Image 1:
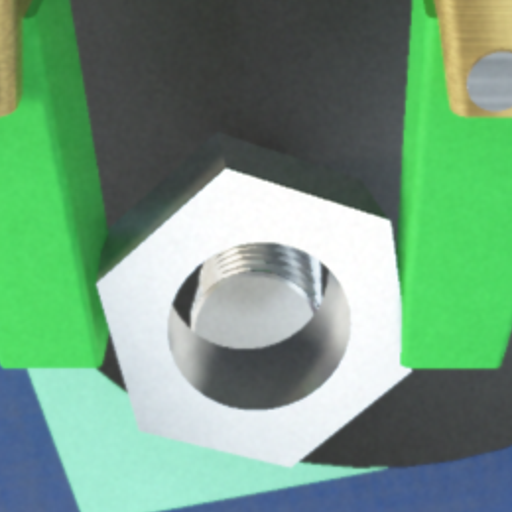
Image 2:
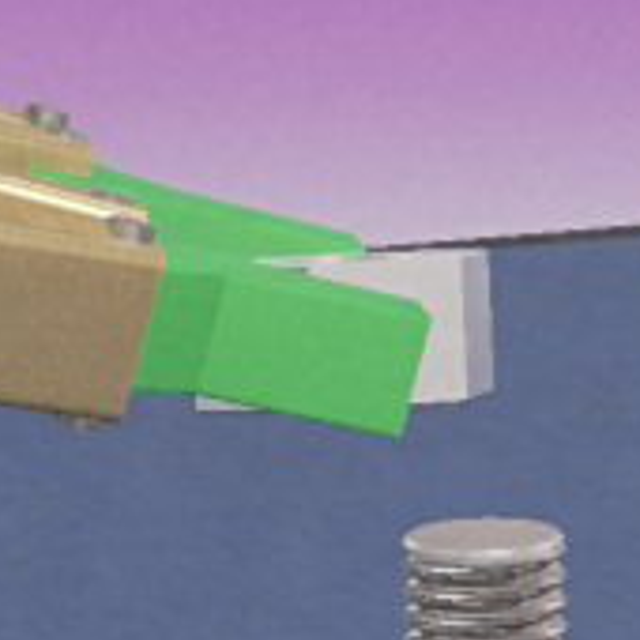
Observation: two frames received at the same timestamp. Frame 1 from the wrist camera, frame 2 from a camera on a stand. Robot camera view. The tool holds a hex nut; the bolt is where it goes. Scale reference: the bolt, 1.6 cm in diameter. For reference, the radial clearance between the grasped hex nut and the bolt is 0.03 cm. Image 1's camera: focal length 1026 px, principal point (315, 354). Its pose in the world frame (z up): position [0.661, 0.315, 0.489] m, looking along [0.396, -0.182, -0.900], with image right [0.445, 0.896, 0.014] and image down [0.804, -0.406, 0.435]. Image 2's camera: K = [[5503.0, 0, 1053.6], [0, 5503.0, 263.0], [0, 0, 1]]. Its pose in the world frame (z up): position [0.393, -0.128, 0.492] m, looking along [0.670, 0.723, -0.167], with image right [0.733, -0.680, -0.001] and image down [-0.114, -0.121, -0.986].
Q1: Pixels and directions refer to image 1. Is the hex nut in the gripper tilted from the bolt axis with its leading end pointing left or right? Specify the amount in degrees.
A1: Left, 7°

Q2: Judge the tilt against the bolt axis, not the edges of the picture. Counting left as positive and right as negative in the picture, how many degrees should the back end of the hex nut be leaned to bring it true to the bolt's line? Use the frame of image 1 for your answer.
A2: 7°

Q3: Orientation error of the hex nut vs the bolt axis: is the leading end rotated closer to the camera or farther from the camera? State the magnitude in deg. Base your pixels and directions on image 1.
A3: Farther, 1°

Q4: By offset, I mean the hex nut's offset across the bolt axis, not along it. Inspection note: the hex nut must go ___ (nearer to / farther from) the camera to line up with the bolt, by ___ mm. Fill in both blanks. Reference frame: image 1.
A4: Farther from, 13 mm

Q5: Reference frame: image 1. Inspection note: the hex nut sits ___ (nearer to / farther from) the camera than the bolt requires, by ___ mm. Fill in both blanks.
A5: Nearer to, 13 mm

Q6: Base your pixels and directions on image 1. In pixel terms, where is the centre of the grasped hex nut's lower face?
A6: (247, 274)

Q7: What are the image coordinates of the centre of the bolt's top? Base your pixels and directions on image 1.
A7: (256, 333)

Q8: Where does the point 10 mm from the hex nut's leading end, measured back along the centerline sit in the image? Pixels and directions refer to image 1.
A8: (256, 313)

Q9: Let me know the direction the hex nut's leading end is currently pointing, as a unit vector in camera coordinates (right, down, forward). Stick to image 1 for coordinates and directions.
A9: [-0.14, -0.43, 0.89]

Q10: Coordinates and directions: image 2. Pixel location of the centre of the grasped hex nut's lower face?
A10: (347, 401)

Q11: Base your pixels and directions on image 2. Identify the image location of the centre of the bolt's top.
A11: (483, 534)

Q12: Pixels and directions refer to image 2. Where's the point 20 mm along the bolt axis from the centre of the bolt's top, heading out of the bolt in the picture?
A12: (479, 329)

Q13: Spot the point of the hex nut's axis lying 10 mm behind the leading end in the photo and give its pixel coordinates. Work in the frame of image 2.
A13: (342, 296)

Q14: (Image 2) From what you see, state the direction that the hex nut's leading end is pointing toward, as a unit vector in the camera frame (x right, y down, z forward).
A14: [0.04, 1.00, 0.04]

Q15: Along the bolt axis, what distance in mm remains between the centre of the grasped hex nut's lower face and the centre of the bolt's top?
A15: 14 mm

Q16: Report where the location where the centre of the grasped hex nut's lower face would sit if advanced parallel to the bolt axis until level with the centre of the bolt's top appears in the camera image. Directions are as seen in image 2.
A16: (350, 542)

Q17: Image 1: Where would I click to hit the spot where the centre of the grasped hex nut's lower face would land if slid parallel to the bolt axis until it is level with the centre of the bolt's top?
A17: (253, 230)

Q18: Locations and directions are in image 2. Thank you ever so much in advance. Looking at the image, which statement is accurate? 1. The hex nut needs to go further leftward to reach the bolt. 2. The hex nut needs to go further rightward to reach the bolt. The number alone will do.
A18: 2
